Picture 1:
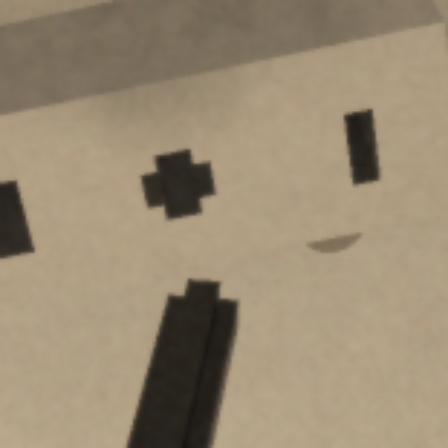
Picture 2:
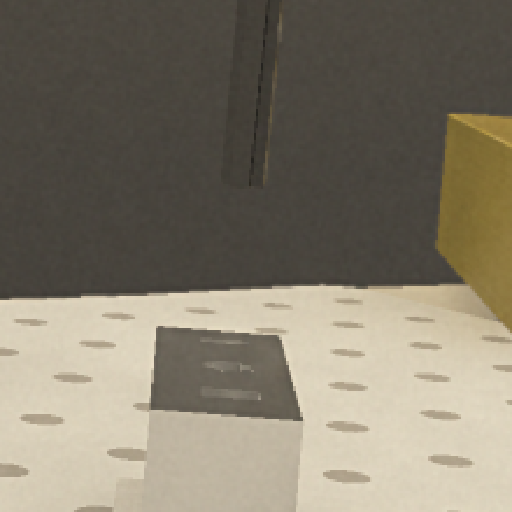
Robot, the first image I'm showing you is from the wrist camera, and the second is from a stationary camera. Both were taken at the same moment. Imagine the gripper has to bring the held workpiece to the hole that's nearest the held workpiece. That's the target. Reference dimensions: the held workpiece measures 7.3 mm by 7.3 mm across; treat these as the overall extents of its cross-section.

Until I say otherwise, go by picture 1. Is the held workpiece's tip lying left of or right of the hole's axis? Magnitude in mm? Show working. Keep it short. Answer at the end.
Tip at (203, 310), hole at (178, 185)
Gap along the axis ≈ 31.3 mm
Pushed straight in, it lands at (186, 183)
Its miss has a component of 8.4 px right
Scale that way ≈ 8.54 px/mm
Offset = 8.4 / 8.54 = 1.0 mm
Answer: 1.0 mm right

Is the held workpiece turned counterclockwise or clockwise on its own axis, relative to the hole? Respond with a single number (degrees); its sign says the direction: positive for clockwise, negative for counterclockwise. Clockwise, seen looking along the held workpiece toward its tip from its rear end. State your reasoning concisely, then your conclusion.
Across its tip, its midline runs from (168, 307) to (238, 312)
Matched to the hole, that would run from (169, 313) to (238, 306)
So it's rolled about 12° clockwise
Answer: +12

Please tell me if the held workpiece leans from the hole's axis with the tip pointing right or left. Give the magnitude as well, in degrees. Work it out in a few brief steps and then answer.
Tip at (203, 310)
20 mm back along its center line: (177, 417)
If it were straight, that would be at (217, 411)
The difference has a component of 40.2 px left
At about 10.68 px/mm, that's 40.2 / 10.68 = 3.8 mm
Its rear end leans asin(3.8 / 20) = 11° that way, so its tip points right
Answer: 11° right
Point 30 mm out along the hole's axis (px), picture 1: (193, 305)
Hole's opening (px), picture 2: (227, 366)
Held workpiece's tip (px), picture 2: (242, 183)
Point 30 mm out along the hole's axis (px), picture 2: (242, 192)
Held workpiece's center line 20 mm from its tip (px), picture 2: (254, 70)
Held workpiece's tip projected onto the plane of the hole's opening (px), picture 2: (227, 365)

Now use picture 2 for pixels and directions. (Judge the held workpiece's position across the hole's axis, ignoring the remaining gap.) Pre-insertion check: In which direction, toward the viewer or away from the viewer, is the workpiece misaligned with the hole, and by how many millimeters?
Away from the viewer, 1.0 mm
